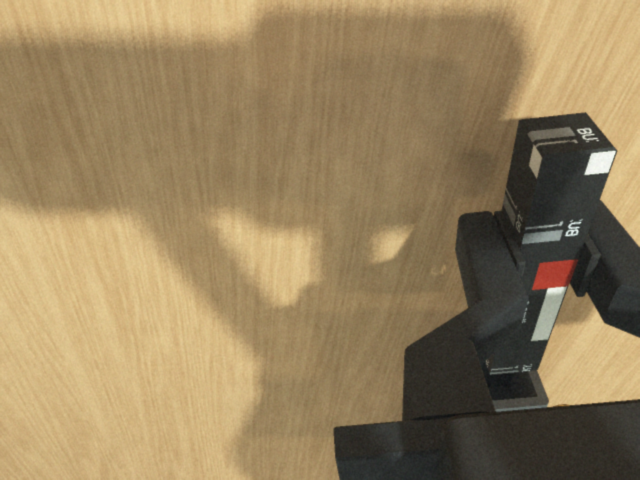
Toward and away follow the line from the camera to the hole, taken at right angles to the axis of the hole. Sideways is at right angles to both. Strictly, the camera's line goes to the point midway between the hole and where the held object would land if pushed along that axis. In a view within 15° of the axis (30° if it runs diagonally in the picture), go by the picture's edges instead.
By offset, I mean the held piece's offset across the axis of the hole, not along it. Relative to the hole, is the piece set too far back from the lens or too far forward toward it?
Too far back from the lens, 0.7 mm.
